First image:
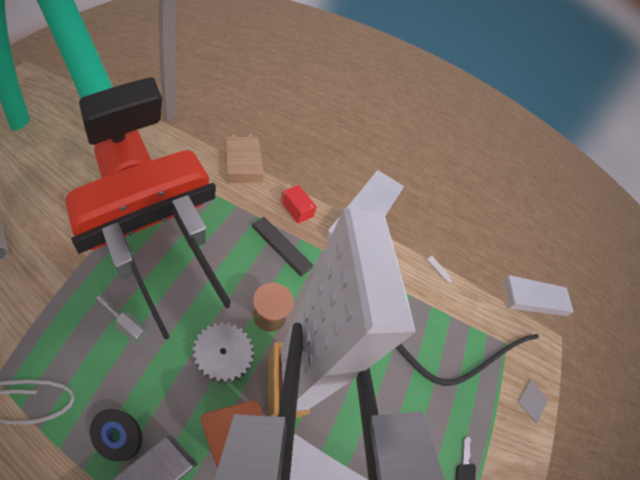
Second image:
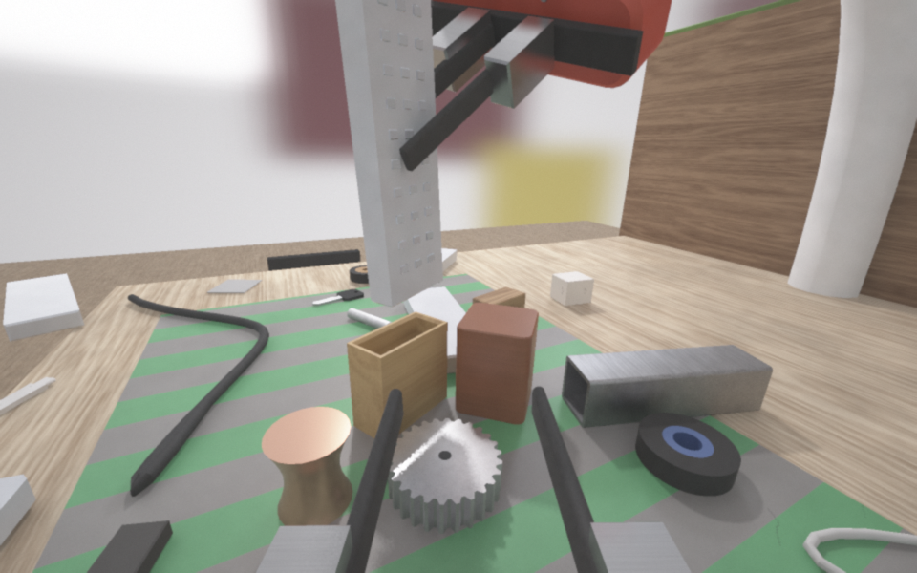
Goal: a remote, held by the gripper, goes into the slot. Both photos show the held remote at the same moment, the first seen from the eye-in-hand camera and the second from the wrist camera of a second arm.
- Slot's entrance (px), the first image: (291,377)
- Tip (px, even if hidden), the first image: (293,379)
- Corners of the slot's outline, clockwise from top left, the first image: (278,346), (303,347), (305,408), (279,408)
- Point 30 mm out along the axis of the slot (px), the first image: (298,368)
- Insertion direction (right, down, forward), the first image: [-0.23, 0.57, 0.79]
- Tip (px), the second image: (409,292)
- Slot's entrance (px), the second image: (400,331)
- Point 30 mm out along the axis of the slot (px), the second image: (398,278)
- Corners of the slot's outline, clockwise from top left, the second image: (356,342), (416,314), (439,322), (381,353)
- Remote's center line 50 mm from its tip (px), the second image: (401,195)
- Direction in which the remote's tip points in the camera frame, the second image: [0.03, 0.93, 0.36]
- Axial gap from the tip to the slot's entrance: 21.7 mm
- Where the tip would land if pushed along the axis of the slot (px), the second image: (410,329)
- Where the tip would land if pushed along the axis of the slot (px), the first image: (288,384)
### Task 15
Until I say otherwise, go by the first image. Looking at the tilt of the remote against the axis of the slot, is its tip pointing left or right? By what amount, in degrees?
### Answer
Left, 1.0°
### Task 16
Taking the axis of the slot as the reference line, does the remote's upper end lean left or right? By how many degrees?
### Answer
Right, 1.0°
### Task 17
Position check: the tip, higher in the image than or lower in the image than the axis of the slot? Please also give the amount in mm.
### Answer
Lower, 5.3 mm
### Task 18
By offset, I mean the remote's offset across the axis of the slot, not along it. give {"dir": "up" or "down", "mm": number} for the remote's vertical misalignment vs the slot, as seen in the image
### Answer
{"dir": "down", "mm": 5.3}
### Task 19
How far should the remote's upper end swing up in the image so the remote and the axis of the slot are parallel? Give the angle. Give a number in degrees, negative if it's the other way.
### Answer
-3.2
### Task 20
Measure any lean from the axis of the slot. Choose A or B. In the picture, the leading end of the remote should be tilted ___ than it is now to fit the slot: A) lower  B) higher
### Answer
B
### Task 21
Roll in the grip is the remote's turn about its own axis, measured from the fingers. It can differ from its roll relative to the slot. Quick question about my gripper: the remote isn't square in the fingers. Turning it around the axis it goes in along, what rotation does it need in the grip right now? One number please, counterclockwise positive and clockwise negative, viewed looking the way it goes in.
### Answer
-5.3°
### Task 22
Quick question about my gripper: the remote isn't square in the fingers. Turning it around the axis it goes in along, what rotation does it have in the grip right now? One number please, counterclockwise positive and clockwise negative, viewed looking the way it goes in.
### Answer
5.3°
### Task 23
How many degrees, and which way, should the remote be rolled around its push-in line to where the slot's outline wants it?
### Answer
2.1° clockwise.
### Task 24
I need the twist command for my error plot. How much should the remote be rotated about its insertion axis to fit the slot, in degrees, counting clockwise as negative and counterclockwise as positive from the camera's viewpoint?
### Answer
-2.1°
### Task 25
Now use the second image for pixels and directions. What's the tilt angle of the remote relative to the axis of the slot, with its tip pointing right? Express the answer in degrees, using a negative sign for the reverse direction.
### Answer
3.0
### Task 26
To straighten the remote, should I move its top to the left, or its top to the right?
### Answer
Top to the right
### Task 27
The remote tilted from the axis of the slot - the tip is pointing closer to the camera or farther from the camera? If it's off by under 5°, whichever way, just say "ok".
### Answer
ok
